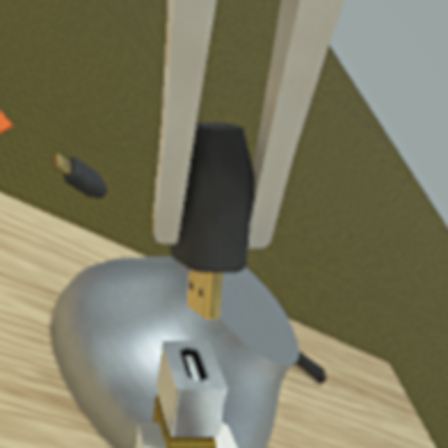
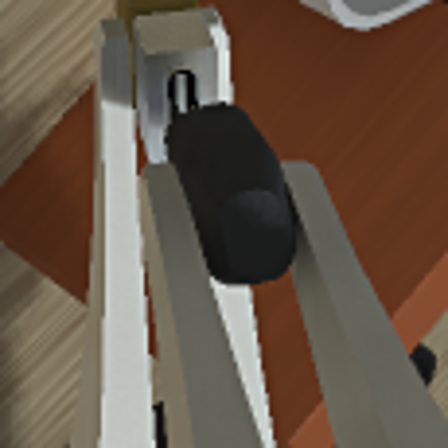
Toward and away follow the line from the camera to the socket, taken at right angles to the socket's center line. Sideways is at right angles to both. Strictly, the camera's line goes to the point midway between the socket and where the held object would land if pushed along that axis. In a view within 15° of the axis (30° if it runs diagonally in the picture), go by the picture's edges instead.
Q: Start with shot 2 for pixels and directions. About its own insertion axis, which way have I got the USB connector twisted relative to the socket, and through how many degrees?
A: Counterclockwise, through 7.5 degrees.
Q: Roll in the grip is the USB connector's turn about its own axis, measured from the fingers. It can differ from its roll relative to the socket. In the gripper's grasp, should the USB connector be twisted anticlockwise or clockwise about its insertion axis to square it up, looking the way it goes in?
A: Clockwise
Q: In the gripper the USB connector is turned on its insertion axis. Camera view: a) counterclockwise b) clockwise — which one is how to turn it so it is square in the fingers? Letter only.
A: b
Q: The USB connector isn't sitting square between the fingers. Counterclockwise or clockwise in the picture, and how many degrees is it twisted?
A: Counterclockwise, 14.2°
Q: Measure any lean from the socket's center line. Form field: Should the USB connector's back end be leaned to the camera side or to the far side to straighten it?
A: The back end should be leaned 14.1° to the far side.
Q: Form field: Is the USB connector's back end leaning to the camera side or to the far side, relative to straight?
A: The back end leans 14.1° to the camera side.
